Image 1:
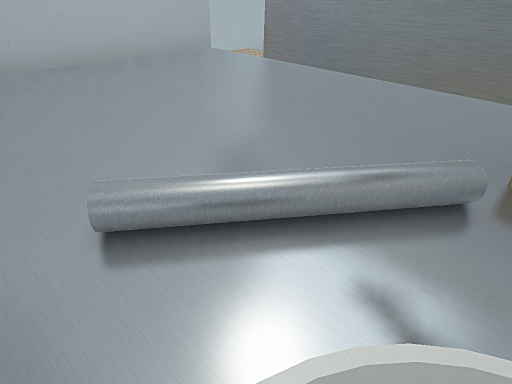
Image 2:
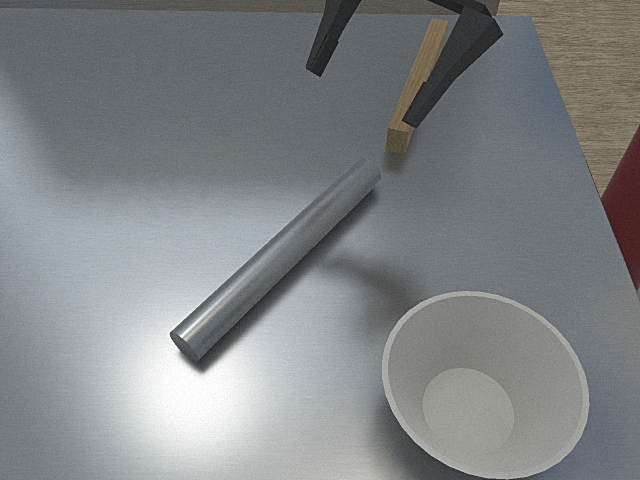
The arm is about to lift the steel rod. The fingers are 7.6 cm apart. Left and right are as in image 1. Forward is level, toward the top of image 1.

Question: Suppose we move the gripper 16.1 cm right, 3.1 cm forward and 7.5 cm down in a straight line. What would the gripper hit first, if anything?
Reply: Nothing
